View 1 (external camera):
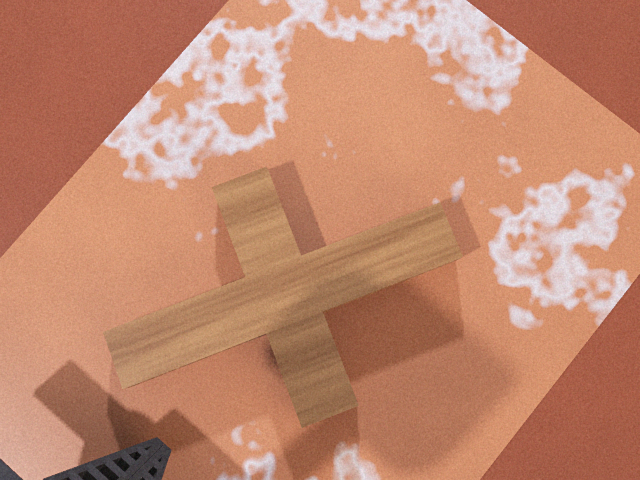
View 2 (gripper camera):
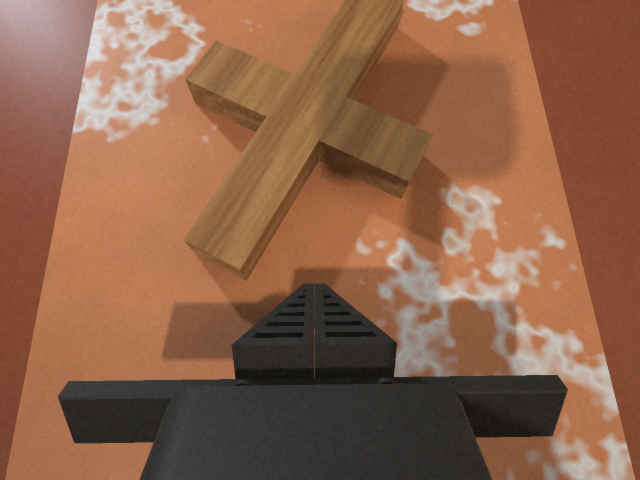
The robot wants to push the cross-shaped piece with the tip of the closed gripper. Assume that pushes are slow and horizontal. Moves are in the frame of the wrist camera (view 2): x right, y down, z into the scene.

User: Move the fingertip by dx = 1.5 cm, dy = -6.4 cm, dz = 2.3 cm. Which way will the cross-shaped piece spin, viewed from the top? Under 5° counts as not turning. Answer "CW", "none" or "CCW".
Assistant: CCW

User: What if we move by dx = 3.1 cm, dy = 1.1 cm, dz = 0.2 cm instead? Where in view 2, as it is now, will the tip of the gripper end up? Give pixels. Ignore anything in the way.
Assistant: (401, 332)

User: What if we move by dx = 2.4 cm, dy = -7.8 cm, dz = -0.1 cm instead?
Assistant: (382, 79)

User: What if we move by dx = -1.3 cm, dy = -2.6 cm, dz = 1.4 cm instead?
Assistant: (281, 230)
